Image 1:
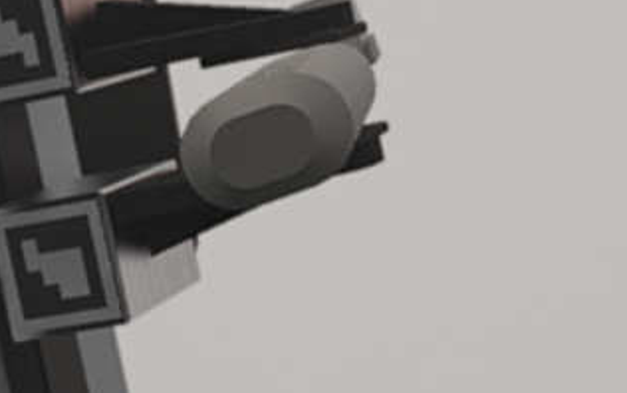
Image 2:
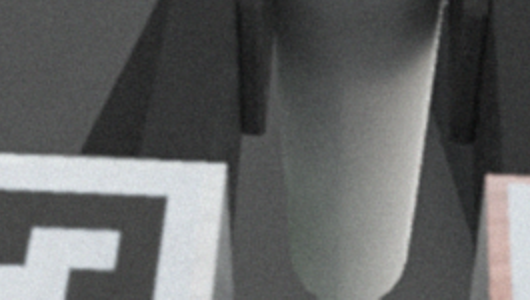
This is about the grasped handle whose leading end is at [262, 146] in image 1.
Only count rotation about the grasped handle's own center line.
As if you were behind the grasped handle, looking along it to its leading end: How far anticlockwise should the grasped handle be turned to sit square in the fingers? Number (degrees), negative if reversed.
8
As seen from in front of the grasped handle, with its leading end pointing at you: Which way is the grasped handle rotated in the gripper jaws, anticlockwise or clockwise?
Anticlockwise
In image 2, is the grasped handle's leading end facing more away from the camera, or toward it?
Away
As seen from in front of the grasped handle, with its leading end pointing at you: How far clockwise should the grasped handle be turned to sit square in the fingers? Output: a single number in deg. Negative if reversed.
8
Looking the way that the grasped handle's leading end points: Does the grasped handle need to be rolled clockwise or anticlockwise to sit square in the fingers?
Anticlockwise
